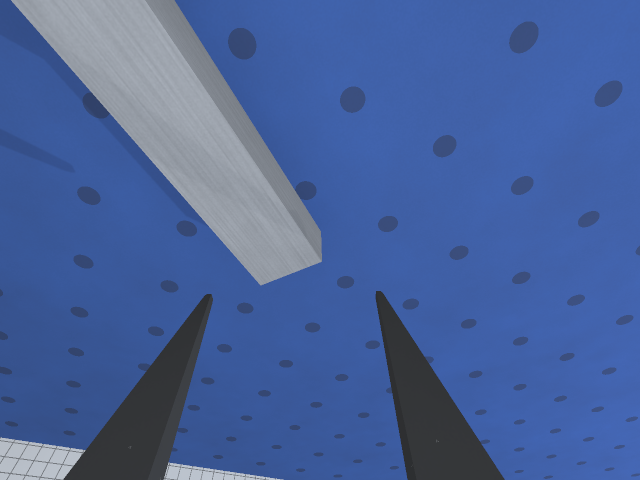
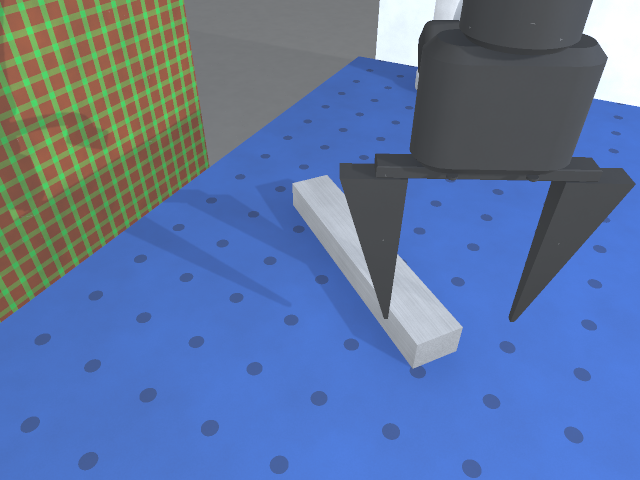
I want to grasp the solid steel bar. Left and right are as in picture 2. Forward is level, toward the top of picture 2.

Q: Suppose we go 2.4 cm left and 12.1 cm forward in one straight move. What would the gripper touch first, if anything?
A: Nothing
